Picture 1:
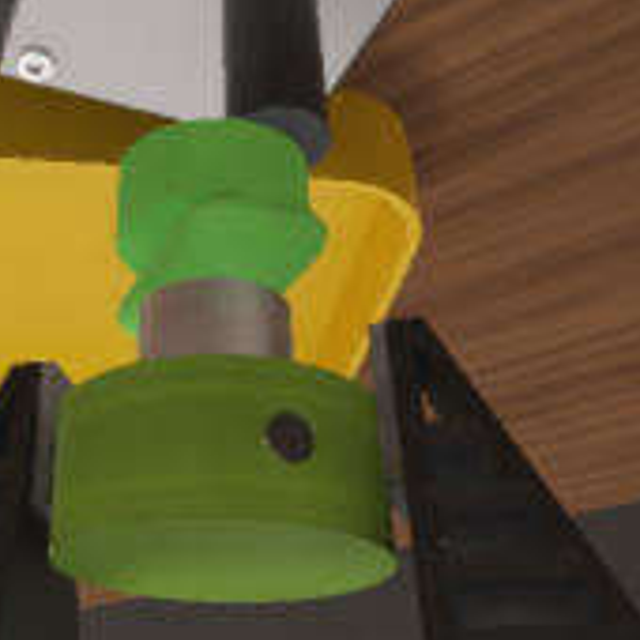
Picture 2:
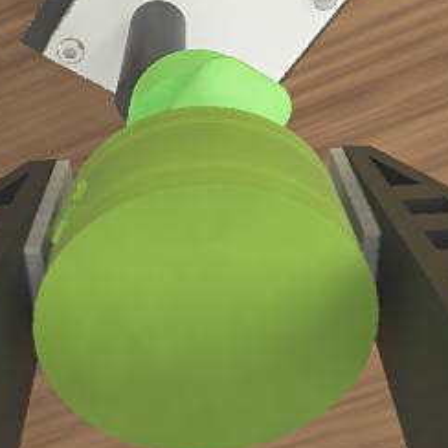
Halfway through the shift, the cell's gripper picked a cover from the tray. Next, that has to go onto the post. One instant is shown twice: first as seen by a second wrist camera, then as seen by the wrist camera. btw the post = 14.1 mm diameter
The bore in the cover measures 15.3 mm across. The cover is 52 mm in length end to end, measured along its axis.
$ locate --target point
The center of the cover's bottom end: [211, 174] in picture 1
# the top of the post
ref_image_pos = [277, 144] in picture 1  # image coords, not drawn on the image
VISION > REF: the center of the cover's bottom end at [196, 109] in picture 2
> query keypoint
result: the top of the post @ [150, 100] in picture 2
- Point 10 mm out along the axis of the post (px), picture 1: [280, 201]
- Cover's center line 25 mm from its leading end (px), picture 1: [214, 341]
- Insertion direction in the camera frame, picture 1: [0.08, -0.81, 0.58]
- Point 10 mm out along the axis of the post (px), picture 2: [147, 130]
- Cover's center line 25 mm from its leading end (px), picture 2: [200, 185]
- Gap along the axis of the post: 4 mm
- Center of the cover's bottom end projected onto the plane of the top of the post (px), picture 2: [196, 99]
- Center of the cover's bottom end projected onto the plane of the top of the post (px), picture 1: [211, 154]
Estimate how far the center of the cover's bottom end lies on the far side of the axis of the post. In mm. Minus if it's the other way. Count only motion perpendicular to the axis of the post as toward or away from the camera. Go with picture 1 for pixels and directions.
2
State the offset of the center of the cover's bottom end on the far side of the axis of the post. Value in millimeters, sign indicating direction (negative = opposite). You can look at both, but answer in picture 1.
2
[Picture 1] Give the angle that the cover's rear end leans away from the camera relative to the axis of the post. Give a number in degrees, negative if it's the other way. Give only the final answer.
6
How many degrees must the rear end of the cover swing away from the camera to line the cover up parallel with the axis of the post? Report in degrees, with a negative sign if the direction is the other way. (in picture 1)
-6
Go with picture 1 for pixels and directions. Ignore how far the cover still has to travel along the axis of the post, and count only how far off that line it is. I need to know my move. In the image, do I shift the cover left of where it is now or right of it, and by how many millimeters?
Right of it, 9 mm
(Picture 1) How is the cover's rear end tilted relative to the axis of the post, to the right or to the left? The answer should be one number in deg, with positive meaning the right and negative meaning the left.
0
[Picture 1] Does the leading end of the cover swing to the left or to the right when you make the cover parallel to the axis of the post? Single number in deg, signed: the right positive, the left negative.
0
